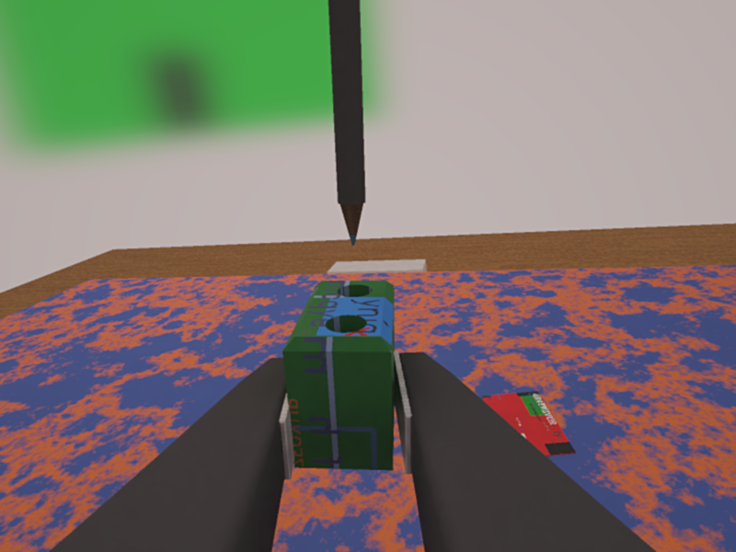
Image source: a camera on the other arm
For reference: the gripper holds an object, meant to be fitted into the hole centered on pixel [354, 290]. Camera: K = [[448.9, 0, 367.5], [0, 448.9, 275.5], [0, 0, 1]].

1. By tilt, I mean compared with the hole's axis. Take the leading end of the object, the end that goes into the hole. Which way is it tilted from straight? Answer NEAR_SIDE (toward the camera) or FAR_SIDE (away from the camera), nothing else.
NEAR_SIDE
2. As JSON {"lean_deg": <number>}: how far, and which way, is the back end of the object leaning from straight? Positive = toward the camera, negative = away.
{"lean_deg": -3}
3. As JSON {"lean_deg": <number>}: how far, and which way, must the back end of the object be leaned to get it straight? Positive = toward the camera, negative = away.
{"lean_deg": 3}
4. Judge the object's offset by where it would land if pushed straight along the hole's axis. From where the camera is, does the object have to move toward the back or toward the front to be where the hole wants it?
front
